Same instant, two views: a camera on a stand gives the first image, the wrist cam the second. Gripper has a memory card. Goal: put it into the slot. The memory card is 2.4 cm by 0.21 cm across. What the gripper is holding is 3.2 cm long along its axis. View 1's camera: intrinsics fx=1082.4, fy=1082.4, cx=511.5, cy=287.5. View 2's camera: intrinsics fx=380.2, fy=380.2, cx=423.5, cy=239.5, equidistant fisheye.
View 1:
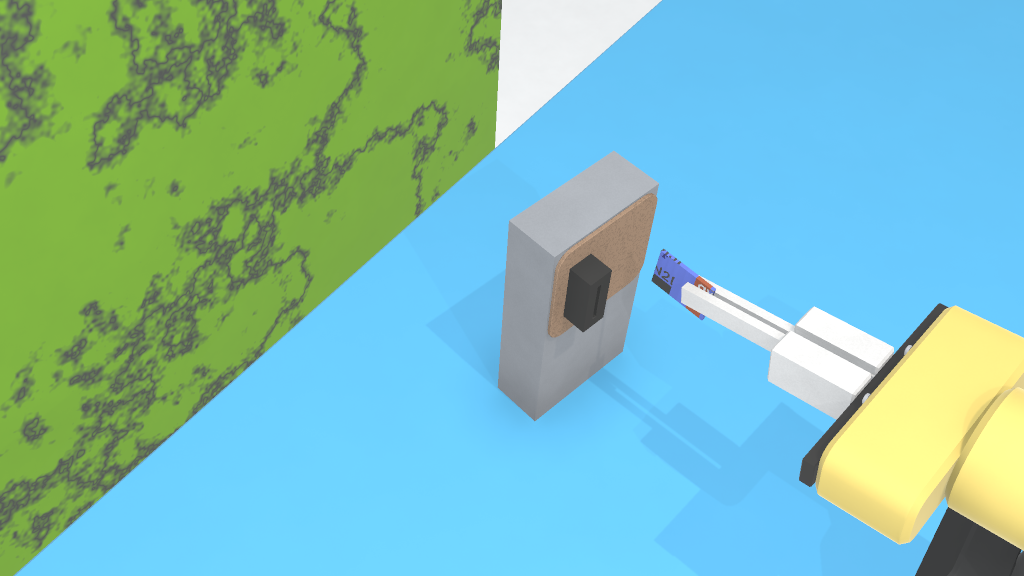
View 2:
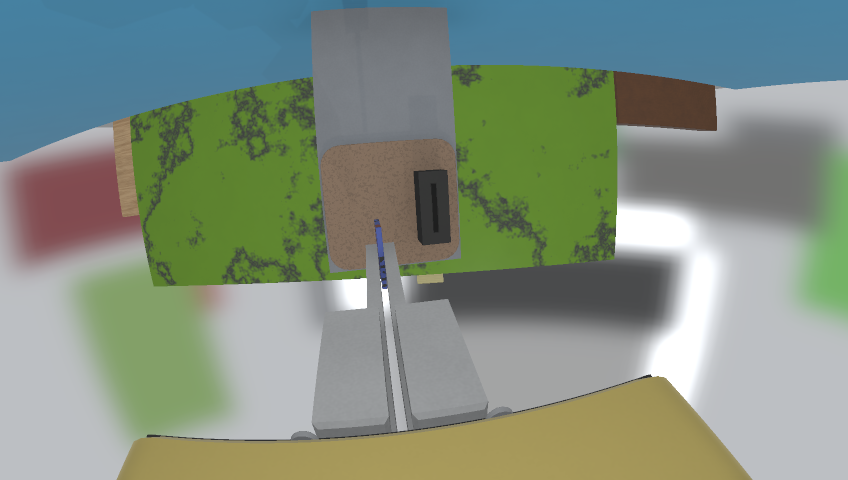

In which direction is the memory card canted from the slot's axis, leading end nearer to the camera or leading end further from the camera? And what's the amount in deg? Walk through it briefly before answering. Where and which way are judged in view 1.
If it were straight, the memory card would be seen about 70° from end-on
It's seen about 74° from end-on
Its rear end leans 74 - 70 = 4° further from the camera, so its leading end points nearer to the camera
Answer: 4° nearer
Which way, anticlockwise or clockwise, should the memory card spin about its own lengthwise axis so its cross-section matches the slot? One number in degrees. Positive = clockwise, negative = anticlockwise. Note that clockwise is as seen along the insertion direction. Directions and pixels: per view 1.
1
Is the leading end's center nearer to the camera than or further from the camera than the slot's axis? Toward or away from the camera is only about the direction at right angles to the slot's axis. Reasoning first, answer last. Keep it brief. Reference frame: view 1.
View 1: leading end at (657, 264), slot at (597, 302)
View 2: leading end at (378, 244), slot at (435, 208)
Let g be the gap along the axis, d the offset away from view 1's camera, and s the offset downward in view 1
s ≈ -31.9 mm
In view 1 it looks 11.0 mm out along the axis: 0.93 g + 0.37 d + 0.01 s = 11.0
In view 2 it looks -13.8 mm out along the axis: 0.26 g - 0.91 d + 0.33 s = -13.8
Solving: g = 9.6 mm, d = 6.4 mm
Answer: Further
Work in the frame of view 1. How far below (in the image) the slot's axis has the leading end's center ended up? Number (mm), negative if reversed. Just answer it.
-31.9
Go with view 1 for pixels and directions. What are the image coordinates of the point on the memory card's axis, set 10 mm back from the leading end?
(673, 277)
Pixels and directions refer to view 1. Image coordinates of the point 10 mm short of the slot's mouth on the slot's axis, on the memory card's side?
(612, 314)
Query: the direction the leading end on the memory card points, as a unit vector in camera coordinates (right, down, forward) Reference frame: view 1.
[-0.71, -0.60, 0.36]
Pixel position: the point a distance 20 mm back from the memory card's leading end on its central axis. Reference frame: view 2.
(380, 253)
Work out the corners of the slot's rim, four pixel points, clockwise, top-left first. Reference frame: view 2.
(431, 183), (436, 183), (438, 231), (434, 232)
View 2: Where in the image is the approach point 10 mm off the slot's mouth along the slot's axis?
(439, 210)
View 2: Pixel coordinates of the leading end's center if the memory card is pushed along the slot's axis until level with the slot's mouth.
(377, 240)
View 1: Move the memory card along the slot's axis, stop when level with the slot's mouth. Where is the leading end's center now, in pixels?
(642, 253)
